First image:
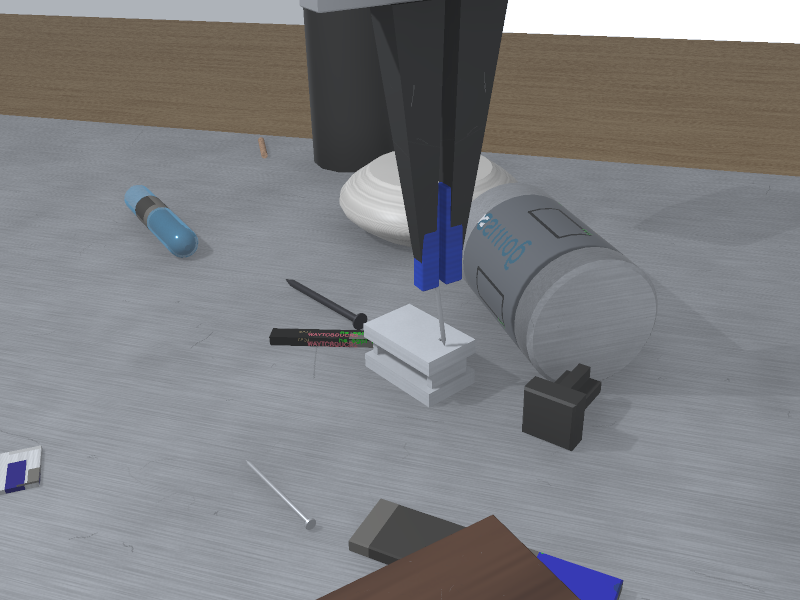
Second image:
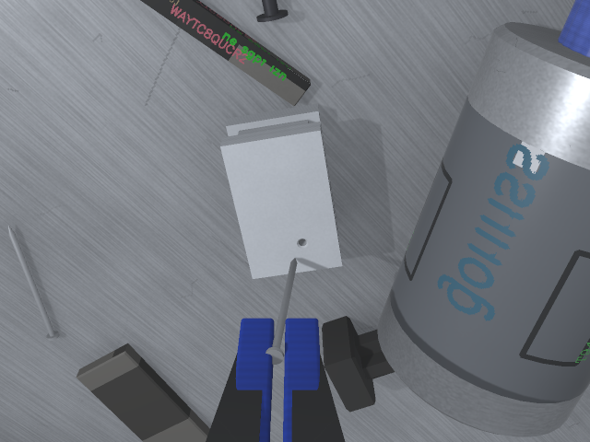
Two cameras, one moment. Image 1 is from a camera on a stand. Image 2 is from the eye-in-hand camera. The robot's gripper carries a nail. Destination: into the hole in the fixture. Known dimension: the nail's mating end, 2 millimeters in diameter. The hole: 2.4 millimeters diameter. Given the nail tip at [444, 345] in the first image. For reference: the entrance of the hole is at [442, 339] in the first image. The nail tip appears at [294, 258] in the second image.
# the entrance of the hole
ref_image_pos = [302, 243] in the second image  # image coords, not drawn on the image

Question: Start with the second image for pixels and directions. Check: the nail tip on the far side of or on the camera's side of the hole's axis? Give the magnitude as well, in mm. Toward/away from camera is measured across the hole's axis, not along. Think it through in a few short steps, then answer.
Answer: The second image: tip at [294, 258], hole at [302, 243]
The first image: tip at [444, 345], hole at [442, 339]
Let g be the gap along the axis, d the offset away from the second image's camera, and s the offset to the right in the second image
s ≈ -2.4 mm
In the second image it looks 4.4 mm out along the axis: 0.51 g + 0.86 d + 0.01 s = 4.4
In the first image it looks -2.7 mm out along the axis: 0.85 g - 0.43 d + 0.29 s = -2.7
Solving: g = 0.2 mm, d = 5.0 mm
Answer: 5.0 mm to the far side
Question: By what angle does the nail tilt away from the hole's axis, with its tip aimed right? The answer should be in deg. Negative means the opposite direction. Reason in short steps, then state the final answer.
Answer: Tip at [294, 258]
30 mm back along its center line: [282, 315]
If it were straight, that would be at [294, 319]
The difference has a component of 12.1 px left
At about 3.86 px/mm, that's 12.1 / 3.86 = 3.1 mm
Its back end leans asin(3.1 / 30) = 6° that way, so its tip points right
Answer: 6
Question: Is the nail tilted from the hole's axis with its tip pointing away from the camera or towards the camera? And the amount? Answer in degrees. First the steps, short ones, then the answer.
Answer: If it were straight, the nail would be seen about 32° from end-on
It's seen about 31° from end-on
Its back end leans 32 - 31 = 1° towards the camera, so its tip points away from the camera
Answer: 1° away
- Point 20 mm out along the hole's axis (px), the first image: [442, 299]
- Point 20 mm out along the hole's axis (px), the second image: [303, 281]
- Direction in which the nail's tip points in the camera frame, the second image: [0.10, -0.43, 0.90]
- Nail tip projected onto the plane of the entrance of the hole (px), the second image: [294, 257]
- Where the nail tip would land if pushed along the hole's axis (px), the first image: [444, 345]
